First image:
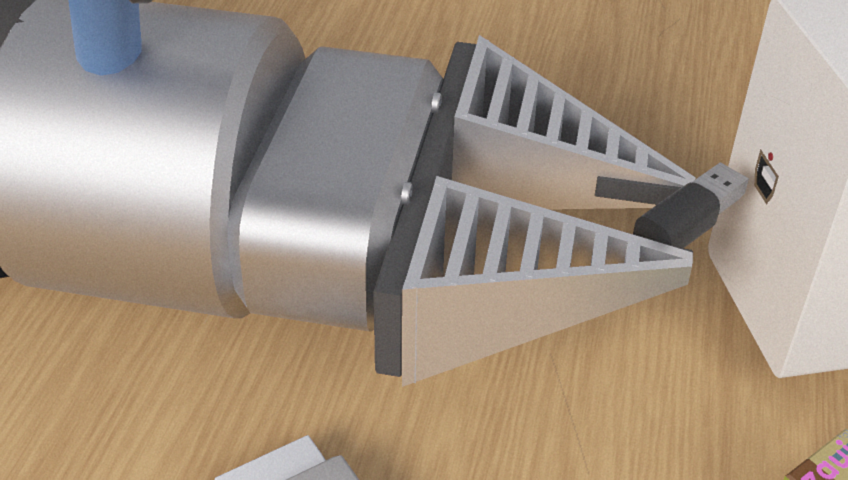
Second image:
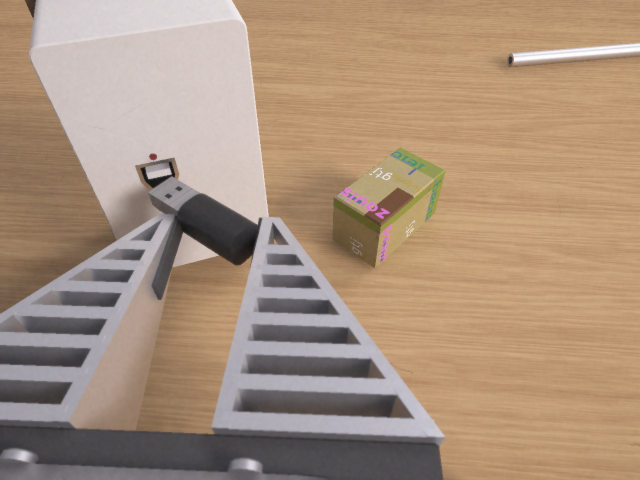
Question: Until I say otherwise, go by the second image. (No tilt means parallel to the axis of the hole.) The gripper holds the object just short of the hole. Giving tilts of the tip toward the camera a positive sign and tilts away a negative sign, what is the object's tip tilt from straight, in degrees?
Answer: -4°

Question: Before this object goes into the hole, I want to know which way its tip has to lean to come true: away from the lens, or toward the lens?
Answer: Toward the lens

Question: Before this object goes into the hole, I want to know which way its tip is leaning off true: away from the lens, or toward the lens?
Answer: Away from the lens

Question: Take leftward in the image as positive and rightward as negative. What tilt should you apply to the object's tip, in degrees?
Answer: -33°
